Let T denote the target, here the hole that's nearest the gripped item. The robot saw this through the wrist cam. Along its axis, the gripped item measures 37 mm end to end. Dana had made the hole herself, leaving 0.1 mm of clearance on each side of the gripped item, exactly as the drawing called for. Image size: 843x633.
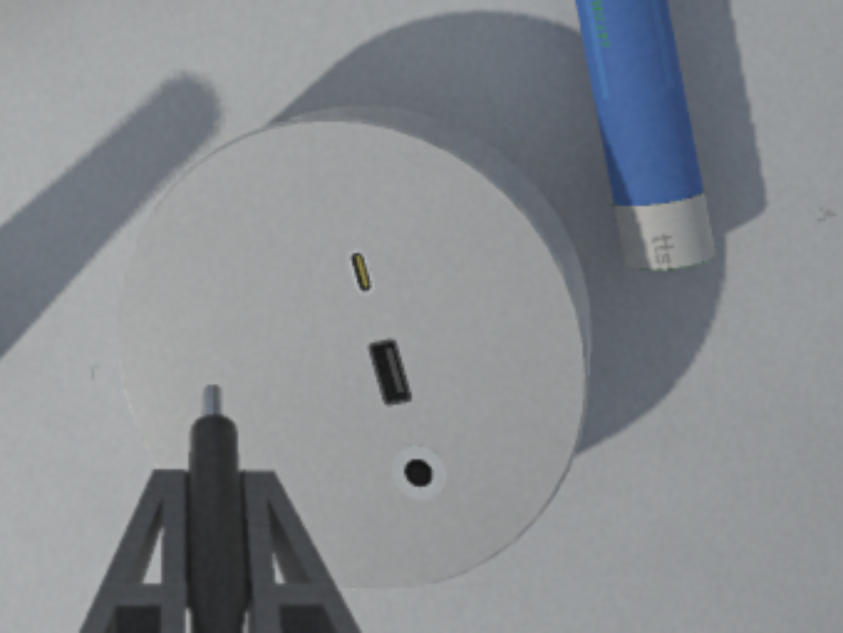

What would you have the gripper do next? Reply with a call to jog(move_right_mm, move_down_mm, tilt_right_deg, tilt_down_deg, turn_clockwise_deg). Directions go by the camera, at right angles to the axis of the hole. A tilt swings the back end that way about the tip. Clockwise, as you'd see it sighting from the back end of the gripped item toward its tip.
jog(0.6, 2.3, -19, -26, -24)
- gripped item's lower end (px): [211, 405]
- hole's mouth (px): [361, 272]
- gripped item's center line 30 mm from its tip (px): [217, 609]
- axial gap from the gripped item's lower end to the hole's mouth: 90.9 mm
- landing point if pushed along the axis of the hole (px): [358, 261]
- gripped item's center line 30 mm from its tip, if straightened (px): [115, 498]
